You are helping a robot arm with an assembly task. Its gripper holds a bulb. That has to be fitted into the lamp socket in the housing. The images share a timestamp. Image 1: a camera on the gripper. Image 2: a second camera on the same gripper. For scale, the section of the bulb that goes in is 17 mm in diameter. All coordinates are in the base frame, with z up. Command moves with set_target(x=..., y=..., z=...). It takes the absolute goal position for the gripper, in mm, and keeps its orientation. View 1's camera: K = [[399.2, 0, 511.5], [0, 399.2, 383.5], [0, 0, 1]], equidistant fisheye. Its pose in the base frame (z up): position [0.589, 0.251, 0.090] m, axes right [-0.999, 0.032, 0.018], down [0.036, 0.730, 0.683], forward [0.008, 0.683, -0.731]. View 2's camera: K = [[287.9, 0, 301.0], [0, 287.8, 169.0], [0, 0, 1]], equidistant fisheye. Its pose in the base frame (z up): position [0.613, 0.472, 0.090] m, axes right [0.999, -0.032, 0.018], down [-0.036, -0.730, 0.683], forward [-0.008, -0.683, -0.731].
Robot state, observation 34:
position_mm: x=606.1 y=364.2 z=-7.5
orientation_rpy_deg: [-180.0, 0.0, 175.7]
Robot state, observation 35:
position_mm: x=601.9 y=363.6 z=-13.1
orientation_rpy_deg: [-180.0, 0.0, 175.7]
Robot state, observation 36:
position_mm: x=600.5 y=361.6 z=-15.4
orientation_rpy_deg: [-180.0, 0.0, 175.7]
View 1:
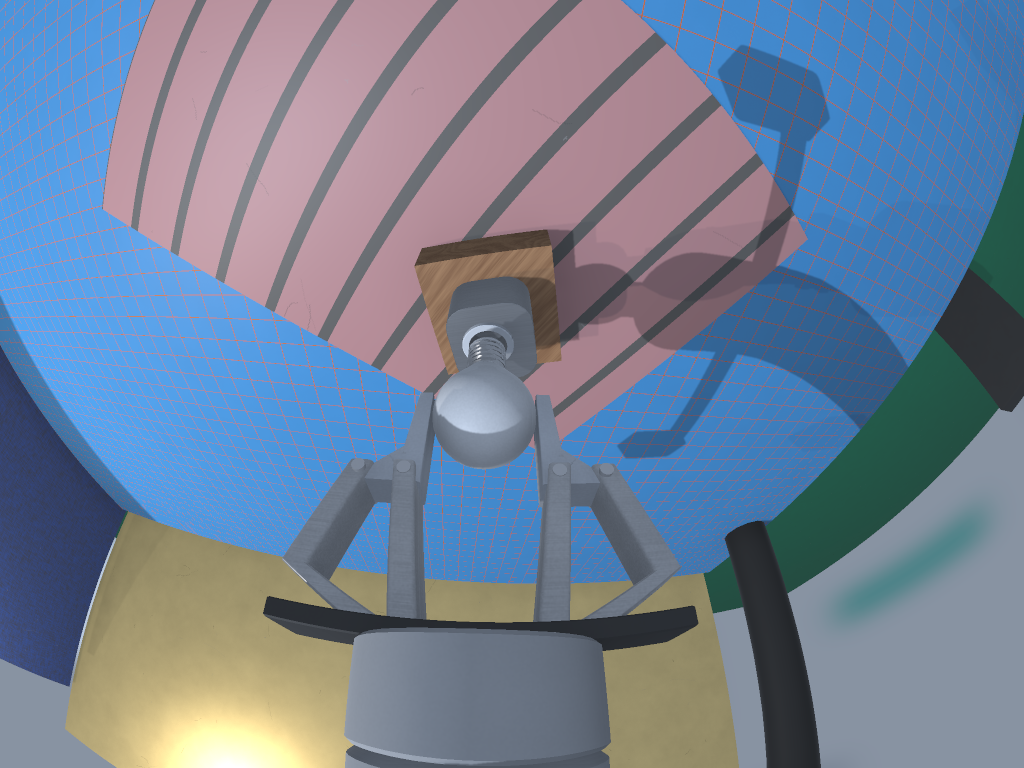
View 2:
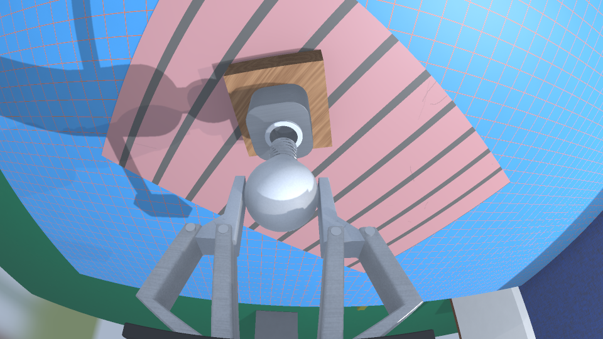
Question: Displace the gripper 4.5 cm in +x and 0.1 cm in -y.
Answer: set_target(x=645.5, y=360.6, z=-15.4)

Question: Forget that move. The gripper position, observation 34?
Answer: x=606.1 y=364.2 z=-7.5
